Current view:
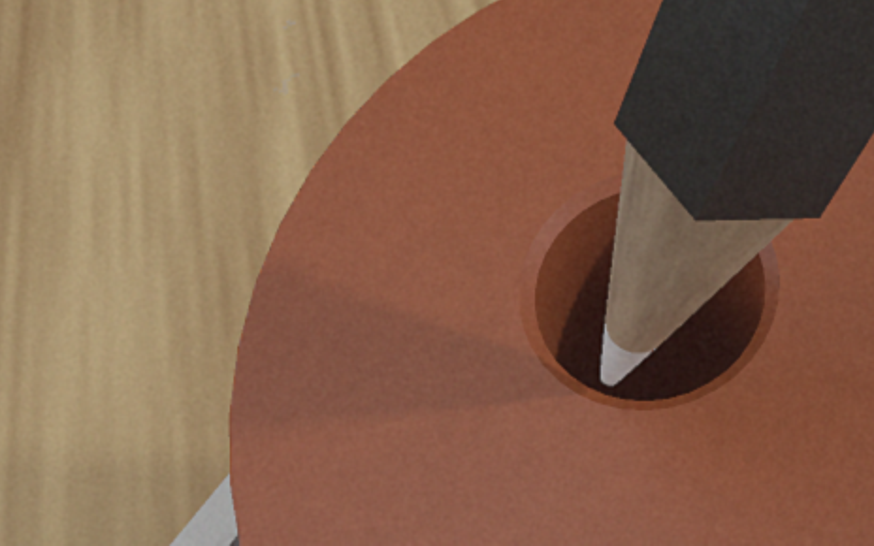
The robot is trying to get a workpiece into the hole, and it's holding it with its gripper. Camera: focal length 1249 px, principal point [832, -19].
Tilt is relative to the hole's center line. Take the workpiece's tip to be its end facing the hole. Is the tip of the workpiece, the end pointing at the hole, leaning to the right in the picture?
No
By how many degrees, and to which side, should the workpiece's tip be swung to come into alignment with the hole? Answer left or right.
16.8 degrees, right
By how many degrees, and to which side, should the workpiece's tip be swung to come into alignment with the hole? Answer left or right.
16.8 degrees, right
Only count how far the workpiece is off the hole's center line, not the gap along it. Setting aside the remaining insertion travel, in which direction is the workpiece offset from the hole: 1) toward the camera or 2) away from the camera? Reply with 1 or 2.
1
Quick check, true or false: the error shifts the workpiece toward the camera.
True
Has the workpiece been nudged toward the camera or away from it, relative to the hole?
Toward it
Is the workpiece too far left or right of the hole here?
left
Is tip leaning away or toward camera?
toward
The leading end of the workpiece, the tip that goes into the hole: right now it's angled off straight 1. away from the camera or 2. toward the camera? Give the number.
2
